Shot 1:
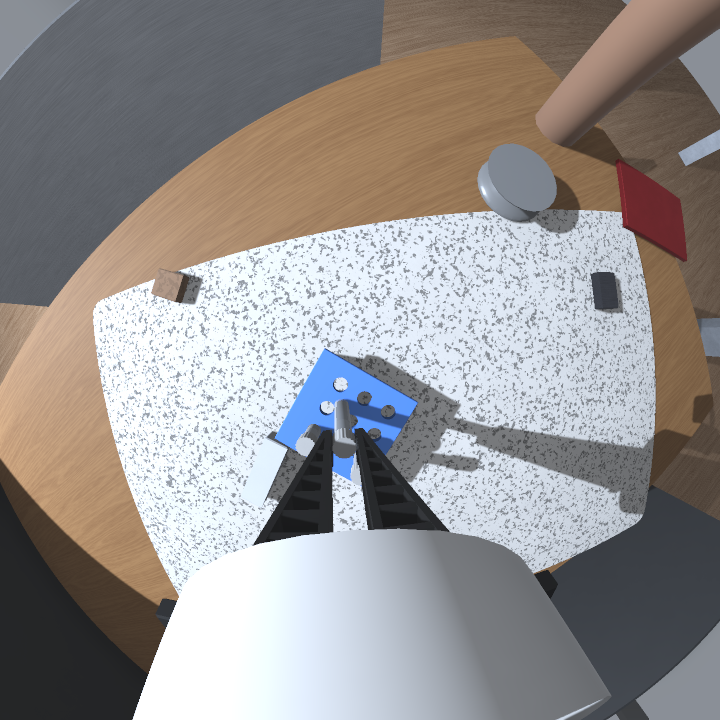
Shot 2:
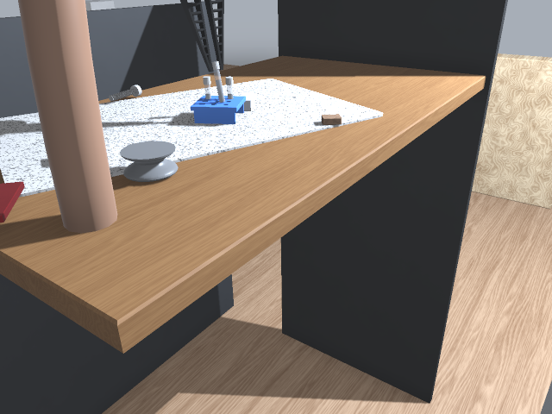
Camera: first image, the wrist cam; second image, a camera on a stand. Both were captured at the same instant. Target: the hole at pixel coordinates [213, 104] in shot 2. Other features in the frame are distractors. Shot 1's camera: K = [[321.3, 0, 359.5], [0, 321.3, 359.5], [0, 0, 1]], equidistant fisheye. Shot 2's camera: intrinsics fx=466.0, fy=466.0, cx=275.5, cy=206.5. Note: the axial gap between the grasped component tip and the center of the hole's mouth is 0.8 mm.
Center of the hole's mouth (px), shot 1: [364, 398]
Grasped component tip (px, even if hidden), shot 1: [341, 404]
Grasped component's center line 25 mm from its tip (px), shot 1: [342, 421]
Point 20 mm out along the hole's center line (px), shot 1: [364, 405]
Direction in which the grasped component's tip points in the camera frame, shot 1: [-0.08, -0.21, 0.97]
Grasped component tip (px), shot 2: [222, 102]
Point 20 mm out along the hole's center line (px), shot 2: [212, 90]
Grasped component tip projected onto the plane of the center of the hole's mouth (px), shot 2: [222, 102]
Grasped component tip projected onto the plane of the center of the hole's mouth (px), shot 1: [341, 404]
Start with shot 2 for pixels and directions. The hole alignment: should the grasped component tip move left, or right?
Left
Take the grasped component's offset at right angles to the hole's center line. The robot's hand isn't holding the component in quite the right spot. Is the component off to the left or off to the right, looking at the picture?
It's off to the right.
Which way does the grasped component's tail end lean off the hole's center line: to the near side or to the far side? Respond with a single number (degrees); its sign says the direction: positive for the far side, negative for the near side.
8
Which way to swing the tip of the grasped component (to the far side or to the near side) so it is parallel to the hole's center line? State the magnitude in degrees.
8 degrees to the far side
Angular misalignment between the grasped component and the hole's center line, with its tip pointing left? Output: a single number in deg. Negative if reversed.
-7
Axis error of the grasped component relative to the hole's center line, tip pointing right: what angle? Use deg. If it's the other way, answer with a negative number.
7
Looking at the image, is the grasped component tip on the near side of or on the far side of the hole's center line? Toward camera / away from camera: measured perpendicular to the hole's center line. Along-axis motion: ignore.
Far side
